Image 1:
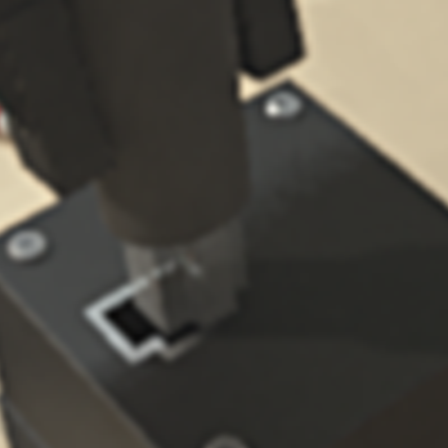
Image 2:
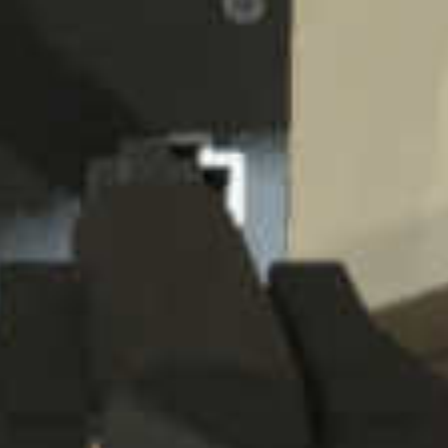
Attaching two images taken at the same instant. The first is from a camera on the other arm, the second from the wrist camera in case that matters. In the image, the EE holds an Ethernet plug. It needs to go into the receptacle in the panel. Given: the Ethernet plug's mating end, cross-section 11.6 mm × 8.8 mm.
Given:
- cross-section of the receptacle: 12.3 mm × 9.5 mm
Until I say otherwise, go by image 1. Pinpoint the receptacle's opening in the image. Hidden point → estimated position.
[159, 306]

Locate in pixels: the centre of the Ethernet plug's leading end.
[191, 294]

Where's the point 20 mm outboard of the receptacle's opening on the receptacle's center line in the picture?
[150, 185]

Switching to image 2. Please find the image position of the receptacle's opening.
[174, 195]

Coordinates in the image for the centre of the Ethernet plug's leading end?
[140, 185]

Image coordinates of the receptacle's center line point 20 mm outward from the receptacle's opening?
[192, 260]

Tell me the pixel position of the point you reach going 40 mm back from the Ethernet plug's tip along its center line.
[187, 376]

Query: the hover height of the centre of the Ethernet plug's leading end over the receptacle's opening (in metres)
0.0006 m

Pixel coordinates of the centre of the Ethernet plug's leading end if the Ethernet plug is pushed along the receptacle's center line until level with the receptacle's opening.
[140, 183]

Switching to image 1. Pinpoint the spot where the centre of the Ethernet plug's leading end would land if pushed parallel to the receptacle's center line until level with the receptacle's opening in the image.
[192, 298]

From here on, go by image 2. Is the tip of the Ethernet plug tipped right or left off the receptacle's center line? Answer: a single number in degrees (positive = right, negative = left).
-1.0

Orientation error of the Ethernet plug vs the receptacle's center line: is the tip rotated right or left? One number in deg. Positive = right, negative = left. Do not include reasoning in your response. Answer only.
-1.0

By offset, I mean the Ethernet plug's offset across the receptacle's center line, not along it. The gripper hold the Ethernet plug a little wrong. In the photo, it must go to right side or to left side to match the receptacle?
Right side

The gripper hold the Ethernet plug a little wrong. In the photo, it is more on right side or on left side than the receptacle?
Left side

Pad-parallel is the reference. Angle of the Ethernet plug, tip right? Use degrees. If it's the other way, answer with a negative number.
2.5

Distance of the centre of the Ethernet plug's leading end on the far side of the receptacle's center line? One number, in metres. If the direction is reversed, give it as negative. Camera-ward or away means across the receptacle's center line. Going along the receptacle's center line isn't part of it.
-0.0022

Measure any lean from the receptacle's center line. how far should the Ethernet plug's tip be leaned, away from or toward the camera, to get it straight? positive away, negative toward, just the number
+5.5°

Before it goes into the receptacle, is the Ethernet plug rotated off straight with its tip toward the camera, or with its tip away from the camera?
It's rotated with its tip toward the camera.

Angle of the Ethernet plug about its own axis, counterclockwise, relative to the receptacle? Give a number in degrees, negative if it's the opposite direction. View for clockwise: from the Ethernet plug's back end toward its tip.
-2.0
